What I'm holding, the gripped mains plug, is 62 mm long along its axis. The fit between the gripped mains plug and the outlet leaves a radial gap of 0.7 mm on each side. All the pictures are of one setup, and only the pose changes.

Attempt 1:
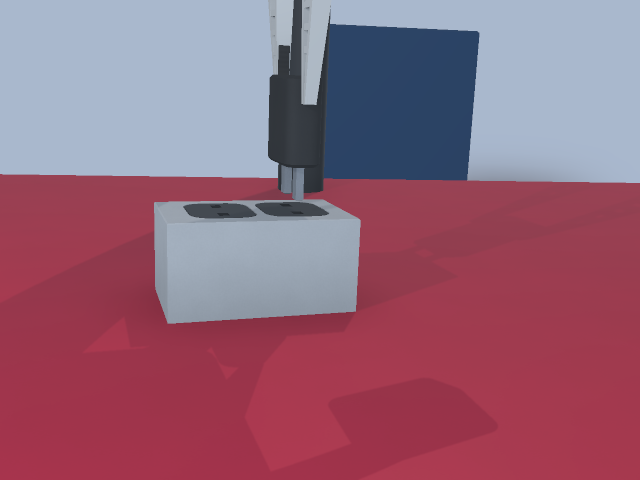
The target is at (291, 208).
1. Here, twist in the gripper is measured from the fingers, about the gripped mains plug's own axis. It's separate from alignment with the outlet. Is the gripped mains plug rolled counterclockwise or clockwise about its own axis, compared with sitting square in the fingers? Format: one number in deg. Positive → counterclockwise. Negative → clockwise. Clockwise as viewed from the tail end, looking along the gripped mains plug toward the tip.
0
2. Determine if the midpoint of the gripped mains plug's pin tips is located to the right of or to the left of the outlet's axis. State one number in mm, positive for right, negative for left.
0
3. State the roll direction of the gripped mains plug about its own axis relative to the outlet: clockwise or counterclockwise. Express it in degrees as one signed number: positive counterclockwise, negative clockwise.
0
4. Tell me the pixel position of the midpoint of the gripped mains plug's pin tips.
(291, 196)
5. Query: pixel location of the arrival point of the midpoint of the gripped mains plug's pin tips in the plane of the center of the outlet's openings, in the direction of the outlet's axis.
(291, 208)
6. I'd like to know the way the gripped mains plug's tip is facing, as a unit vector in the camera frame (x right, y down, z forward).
[-0.04, 0.97, 0.23]

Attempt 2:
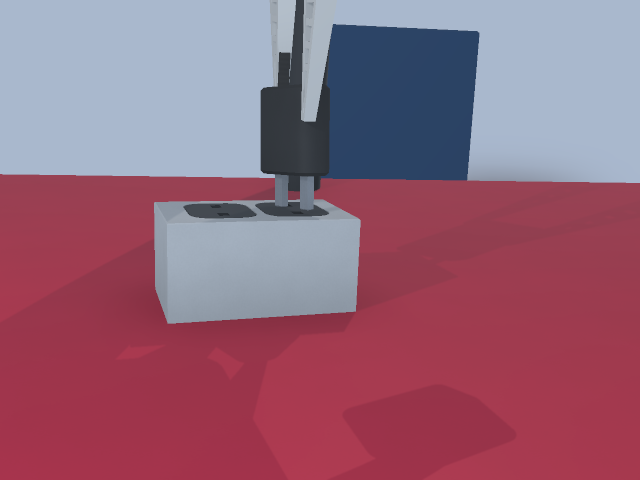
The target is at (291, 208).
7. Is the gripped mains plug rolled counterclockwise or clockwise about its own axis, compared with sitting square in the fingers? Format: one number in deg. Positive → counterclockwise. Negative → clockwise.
+20
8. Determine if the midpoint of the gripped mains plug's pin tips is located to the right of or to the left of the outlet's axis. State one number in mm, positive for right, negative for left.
+1
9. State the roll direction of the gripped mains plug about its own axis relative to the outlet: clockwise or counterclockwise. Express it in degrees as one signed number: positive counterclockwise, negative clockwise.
+20
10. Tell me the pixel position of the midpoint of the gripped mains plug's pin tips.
(293, 208)
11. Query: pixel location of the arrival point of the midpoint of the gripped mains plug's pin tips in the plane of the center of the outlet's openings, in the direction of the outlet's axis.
(293, 210)
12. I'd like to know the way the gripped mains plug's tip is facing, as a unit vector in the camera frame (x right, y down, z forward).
[-0.01, 0.99, 0.15]

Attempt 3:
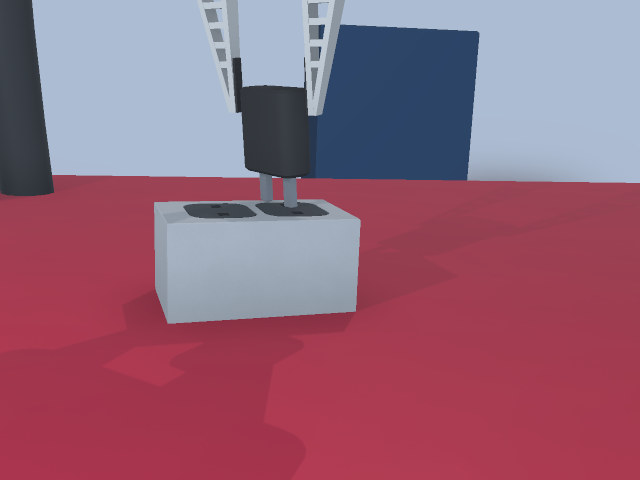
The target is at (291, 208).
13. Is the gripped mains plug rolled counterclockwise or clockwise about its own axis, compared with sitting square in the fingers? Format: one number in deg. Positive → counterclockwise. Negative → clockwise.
-20
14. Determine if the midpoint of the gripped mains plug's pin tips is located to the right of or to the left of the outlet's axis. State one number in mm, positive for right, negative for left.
-7
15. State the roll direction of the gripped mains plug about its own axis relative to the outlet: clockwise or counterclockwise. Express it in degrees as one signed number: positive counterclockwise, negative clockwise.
+21
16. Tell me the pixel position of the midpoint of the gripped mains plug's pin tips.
(278, 203)
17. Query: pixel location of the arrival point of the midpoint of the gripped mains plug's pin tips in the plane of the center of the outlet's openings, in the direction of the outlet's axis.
(278, 204)
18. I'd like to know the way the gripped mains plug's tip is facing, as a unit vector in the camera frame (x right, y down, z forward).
[0.04, 0.96, 0.29]

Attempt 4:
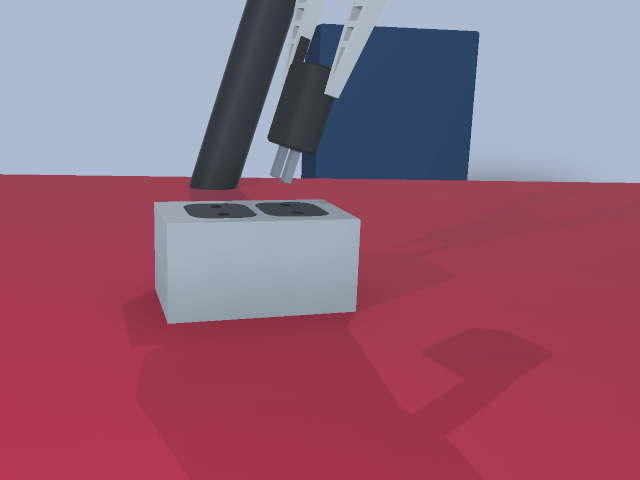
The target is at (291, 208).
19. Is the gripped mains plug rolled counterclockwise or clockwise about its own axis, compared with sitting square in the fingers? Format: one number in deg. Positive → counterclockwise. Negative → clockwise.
-10
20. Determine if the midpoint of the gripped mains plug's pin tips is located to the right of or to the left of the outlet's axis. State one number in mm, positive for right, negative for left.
-7
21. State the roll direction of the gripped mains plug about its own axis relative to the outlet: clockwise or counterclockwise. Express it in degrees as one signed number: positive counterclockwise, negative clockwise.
0
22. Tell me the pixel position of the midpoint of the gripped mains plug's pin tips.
(279, 179)
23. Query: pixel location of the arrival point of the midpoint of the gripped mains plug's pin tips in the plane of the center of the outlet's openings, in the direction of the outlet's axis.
(278, 205)
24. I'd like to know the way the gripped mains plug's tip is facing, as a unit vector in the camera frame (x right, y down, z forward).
[-0.31, 0.94, 0.13]

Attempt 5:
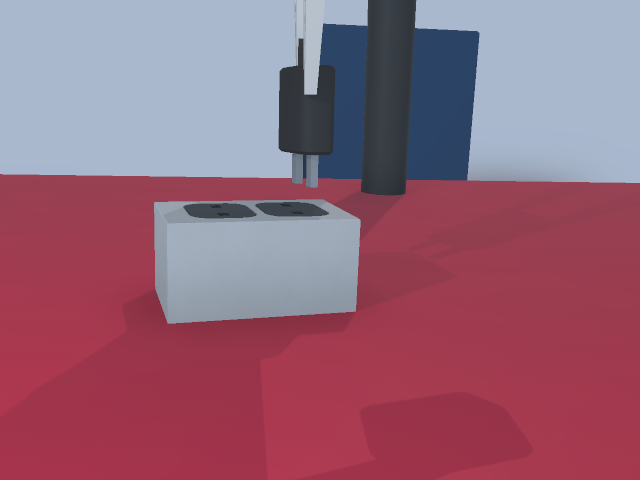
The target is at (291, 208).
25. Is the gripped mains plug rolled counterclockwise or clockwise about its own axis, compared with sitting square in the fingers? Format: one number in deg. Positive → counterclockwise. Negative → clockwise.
+16
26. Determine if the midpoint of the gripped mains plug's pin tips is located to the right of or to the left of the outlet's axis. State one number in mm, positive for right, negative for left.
+6
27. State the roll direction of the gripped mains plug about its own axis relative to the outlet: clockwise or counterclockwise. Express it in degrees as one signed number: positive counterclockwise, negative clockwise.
+4
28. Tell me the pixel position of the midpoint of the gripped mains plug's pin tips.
(304, 185)
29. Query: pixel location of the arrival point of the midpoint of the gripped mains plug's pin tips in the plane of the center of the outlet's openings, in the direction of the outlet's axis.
(303, 206)
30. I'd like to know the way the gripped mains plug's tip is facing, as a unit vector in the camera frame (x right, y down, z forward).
[-0.02, 0.98, 0.18]
